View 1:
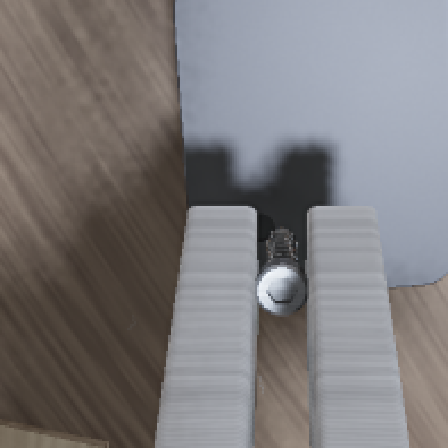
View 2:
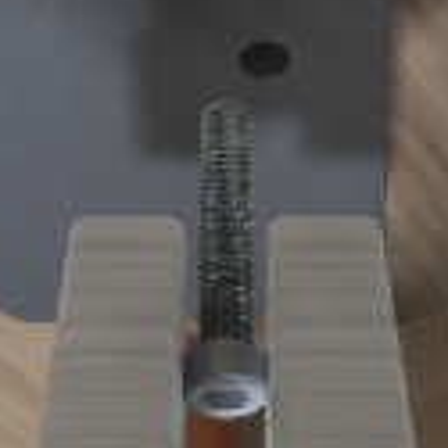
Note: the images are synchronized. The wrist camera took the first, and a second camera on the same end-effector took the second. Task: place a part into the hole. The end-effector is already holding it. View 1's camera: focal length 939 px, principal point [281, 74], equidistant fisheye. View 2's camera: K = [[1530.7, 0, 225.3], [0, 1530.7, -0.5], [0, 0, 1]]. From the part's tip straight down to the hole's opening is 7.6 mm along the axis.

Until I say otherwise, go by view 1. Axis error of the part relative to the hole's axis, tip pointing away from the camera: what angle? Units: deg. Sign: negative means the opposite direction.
4.3
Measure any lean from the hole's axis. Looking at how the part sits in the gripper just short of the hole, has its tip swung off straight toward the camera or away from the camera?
Its tip has swung 4.3° away from the camera.
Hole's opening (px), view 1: [260, 227]
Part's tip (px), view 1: [281, 240]
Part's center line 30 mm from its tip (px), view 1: [281, 290]
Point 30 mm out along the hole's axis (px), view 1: [255, 286]
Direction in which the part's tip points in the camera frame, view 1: [0.00, -0.06, 1.00]
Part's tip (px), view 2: [226, 115]
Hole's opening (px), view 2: [264, 59]
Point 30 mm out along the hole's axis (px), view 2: [270, 305]
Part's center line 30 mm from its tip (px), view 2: [225, 394]
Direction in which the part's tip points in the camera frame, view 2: [0.00, -0.75, 0.66]
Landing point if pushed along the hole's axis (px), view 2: [226, 59]
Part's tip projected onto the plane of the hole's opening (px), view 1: [281, 228]
